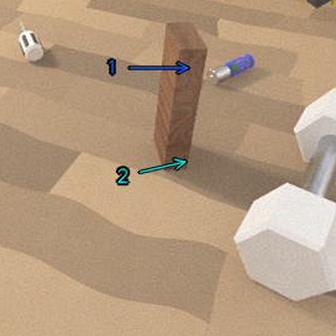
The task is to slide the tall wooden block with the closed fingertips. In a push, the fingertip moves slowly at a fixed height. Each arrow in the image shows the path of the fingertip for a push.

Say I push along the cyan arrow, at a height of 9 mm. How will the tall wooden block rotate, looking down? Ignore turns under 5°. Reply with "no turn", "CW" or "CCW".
CCW
